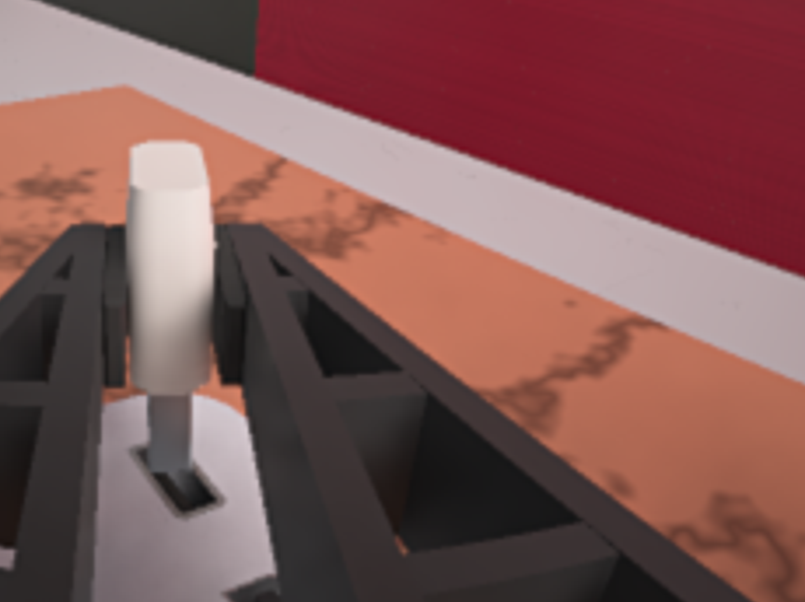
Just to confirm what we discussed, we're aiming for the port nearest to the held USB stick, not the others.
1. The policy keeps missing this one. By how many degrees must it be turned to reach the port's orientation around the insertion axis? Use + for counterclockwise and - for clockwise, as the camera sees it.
25.2°

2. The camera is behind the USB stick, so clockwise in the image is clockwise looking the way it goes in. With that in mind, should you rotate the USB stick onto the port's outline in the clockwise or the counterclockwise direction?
Rotate it in the counterclockwise direction.

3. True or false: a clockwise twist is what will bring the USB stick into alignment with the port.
False

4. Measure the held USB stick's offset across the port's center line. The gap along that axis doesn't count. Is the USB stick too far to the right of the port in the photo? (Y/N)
N

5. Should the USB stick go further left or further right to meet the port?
right

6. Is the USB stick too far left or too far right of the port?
left

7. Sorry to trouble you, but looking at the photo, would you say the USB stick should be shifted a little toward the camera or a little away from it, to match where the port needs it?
away

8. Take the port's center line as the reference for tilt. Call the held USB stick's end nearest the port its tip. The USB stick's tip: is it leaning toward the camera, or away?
toward

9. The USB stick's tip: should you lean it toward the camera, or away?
away

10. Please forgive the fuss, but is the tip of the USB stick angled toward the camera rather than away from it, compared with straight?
Yes

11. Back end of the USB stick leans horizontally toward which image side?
Left
